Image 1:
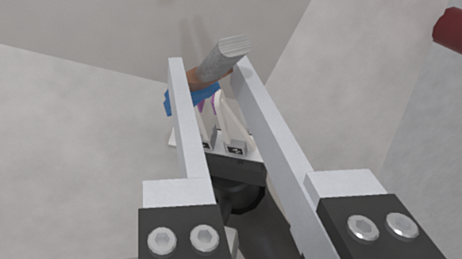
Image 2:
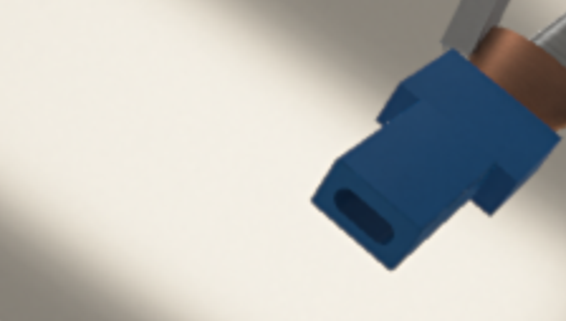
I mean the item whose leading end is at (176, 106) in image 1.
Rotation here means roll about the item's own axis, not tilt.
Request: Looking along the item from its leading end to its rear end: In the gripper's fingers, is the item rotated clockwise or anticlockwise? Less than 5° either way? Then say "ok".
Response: Clockwise

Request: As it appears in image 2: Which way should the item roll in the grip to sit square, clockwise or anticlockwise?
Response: Anticlockwise
